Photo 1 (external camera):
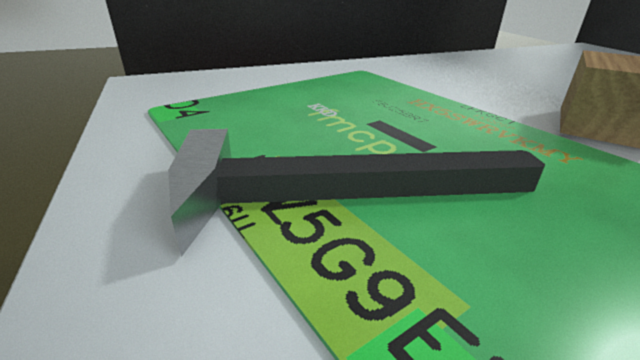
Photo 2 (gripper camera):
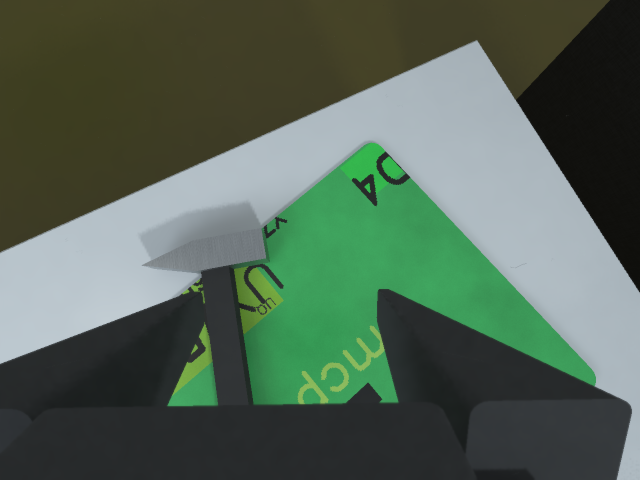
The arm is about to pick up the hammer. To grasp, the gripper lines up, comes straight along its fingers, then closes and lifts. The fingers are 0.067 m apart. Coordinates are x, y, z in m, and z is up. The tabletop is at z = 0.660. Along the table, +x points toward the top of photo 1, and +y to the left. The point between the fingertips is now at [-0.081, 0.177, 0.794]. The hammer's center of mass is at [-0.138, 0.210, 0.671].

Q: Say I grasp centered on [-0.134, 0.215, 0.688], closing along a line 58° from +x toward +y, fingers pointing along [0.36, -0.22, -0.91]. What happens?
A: The fingers miss it, and close on air.
